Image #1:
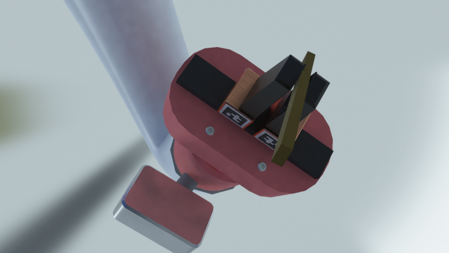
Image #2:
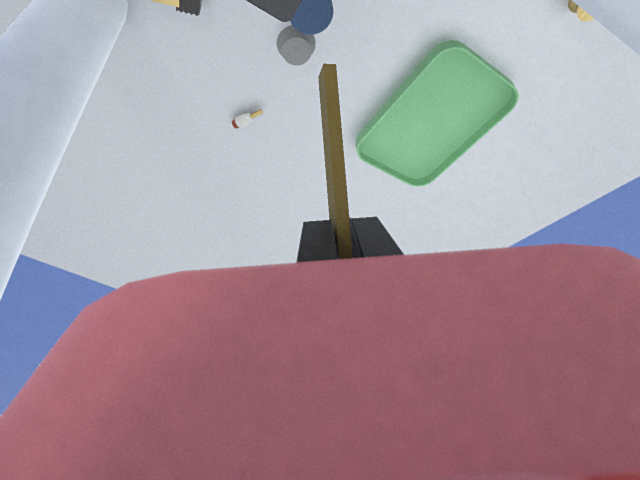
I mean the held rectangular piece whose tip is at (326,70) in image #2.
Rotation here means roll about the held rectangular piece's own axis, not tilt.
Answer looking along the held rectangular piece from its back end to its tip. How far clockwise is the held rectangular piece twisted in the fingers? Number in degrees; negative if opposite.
+11
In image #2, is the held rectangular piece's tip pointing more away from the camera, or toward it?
away
